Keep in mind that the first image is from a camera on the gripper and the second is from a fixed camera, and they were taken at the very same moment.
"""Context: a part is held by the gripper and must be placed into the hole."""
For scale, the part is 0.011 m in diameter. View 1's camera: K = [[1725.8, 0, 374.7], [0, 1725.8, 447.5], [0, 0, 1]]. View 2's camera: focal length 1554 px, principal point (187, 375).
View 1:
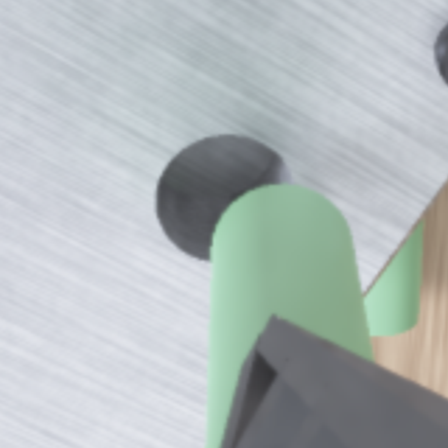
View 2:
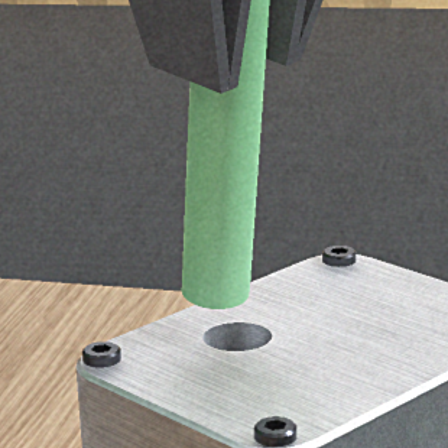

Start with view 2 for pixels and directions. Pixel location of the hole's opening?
(237, 336)
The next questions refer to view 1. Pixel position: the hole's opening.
(225, 200)
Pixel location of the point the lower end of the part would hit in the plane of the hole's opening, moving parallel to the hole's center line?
(271, 211)
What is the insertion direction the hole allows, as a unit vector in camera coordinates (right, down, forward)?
[-0.17, -0.55, 0.82]
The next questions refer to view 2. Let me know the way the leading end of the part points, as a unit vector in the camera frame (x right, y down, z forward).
[-0.04, 0.83, 0.56]
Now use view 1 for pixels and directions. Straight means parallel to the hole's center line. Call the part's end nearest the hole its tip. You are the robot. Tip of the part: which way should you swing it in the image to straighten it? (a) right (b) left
b
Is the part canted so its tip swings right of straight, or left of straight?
Right
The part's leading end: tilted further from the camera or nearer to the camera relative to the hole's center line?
Further
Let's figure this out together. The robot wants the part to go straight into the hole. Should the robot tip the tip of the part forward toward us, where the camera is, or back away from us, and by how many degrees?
Forward toward us, 8 degrees.
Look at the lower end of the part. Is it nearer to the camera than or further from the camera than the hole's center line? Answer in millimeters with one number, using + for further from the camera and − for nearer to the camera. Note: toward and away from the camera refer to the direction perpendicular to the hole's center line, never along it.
+2.0
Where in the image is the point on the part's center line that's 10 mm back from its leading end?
(286, 300)
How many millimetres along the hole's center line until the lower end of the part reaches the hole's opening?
7.2 mm
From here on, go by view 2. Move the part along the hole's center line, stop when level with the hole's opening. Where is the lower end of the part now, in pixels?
(216, 332)
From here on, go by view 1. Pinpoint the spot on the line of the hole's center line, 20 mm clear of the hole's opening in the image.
(255, 322)
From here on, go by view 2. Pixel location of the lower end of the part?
(215, 291)
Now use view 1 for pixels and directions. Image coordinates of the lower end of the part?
(283, 252)
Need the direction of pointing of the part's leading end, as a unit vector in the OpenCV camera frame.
[-0.07, -0.45, 0.89]
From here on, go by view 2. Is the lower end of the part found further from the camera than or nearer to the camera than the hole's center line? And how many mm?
Further, 2.0 mm
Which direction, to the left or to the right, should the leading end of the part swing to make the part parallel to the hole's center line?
Right
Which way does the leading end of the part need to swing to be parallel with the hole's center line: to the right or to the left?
Right
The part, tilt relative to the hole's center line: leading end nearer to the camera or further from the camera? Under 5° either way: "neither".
Further
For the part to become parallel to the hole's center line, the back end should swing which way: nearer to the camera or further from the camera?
Further
